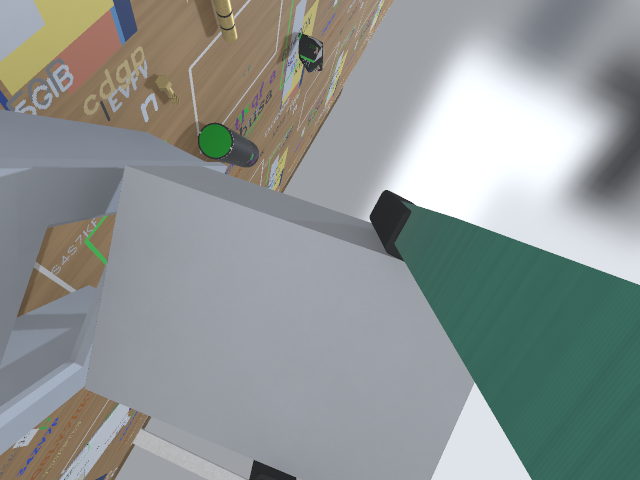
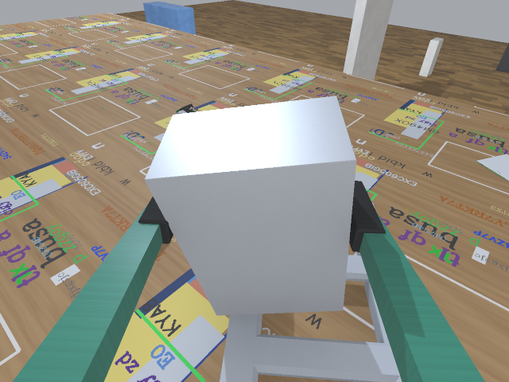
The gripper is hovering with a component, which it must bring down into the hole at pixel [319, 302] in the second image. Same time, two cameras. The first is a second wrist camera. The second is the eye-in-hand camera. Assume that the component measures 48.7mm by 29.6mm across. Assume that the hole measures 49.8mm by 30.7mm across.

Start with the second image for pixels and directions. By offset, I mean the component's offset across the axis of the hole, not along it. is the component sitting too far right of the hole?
no

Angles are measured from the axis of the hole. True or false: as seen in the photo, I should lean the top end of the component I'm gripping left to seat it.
False

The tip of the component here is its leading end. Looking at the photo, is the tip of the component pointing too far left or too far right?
It's pointing too far right.

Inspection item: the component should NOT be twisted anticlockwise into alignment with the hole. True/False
True

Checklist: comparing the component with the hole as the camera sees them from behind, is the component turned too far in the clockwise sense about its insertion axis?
No

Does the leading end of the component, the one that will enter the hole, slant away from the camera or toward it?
away

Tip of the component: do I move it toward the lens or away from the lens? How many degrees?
Toward the lens, 8°

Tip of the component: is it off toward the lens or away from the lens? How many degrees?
Away from the lens, 8°
